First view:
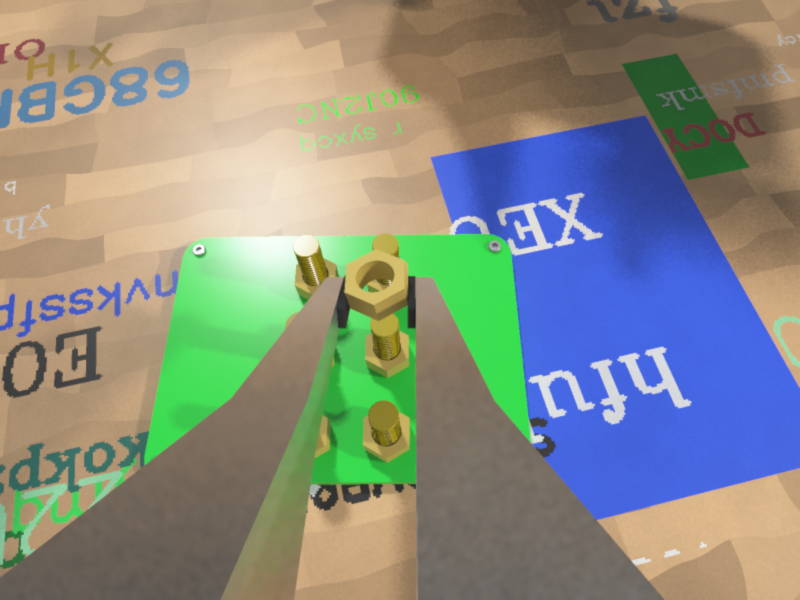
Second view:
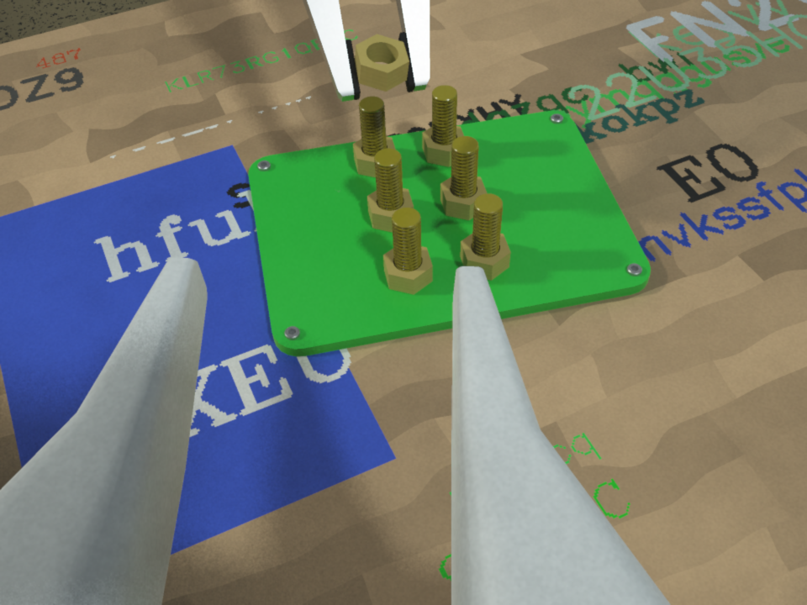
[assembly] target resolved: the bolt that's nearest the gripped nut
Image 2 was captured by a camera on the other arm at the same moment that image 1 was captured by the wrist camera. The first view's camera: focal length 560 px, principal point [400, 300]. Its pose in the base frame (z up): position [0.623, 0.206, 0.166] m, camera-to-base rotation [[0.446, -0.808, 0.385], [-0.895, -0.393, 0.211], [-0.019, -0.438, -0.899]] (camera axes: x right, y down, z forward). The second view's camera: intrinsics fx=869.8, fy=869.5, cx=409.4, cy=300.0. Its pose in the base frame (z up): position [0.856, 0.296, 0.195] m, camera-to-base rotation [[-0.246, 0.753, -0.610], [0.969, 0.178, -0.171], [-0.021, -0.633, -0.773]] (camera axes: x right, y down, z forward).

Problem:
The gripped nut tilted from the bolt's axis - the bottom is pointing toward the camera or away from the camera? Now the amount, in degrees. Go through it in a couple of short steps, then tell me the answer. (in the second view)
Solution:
If it were straight, the gripped nut would be seen about 54° from end-on
It's seen about 48° from end-on
Its top leans 54 - 48 = 6° toward the camera, so its bottom points away from the camera
Answer: Away, 6 degrees
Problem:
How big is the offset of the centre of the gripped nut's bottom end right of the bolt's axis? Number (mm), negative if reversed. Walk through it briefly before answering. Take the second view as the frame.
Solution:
Bottom at [380, 72], bolt at [387, 156]
Gap along the axis ≈ 26.0 mm
Pushed straight on, it lands at [384, 147]
Its miss has a component of 2.8 px left
Scale that way ≈ 3.46 px/mm
Offset = 2.8 / 3.46 = 0.8 mm
Answer: -0.8
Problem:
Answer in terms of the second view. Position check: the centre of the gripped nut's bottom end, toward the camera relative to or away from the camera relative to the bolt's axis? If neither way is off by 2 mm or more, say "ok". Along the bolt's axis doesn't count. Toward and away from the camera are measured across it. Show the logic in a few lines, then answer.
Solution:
The second view: bottom at [380, 72], bolt at [387, 156]
The first view: bottom at [379, 293], bolt at [384, 323]
Let g be the gap along the axis, d the offset away from the second view's camera, and s the offset to the right in the second view
s ≈ -0.8 mm
In the second view it looks 22.1 mm out along the axis: 0.75 g + 0.66 d = 22.1
In the first view it looks 6.7 mm out along the axis: 0.4 g - 0.88 d + 0.25 s = 6.7
Solving: g = 26.0 mm, d = 4.0 mm
Answer: Away
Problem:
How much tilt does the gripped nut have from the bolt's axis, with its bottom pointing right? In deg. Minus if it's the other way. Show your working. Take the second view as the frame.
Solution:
Bottom at [380, 72]
10 mm back along its center line: [383, 43]
If it were straight, that would be at [378, 40]
The difference has a component of 4.7 px right
At about 3.88 px/mm, that's 4.7 / 3.88 = 1.2 mm
Its top leans asin(1.2 / 10) = 7° that way, so its bottom points left
Answer: -7
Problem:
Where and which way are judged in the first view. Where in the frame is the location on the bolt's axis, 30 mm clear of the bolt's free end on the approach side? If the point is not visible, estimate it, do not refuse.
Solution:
[378, 269]
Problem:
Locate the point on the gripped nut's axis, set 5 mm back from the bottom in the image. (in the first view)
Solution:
[376, 281]
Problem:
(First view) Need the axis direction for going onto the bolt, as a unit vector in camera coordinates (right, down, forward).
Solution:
[0.02, 0.44, 0.90]
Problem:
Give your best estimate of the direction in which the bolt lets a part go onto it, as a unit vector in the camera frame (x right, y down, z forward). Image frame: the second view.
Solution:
[0.02, 0.63, 0.77]
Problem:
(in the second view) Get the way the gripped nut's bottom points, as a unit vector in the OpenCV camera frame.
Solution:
[-0.11, 0.54, 0.83]
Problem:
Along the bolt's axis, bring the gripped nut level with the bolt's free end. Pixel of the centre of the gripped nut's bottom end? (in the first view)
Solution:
[384, 337]
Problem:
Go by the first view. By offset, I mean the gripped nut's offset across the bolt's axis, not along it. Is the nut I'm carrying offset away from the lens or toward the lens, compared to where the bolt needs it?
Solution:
It's offset toward the lens.
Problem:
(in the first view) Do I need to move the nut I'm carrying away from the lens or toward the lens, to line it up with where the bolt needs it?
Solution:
I need to move it away from the lens.
